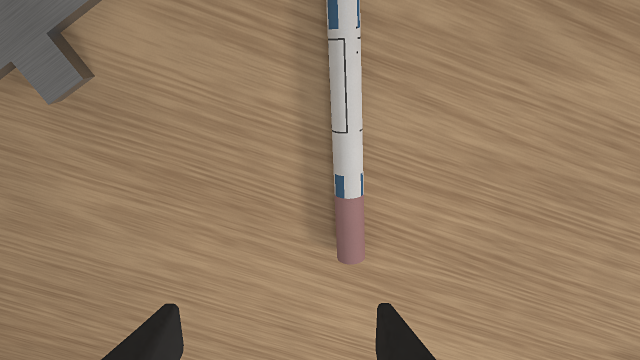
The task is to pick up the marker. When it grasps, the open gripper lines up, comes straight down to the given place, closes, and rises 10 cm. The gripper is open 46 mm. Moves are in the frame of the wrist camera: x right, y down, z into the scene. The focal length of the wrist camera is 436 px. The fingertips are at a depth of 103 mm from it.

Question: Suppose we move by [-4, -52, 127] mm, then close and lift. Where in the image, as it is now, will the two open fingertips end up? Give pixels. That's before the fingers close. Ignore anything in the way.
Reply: [250, 147] and [337, 146]

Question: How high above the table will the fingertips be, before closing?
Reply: 9 mm

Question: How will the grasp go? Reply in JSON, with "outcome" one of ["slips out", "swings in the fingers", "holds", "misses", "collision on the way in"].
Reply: {"outcome": "collision on the way in"}
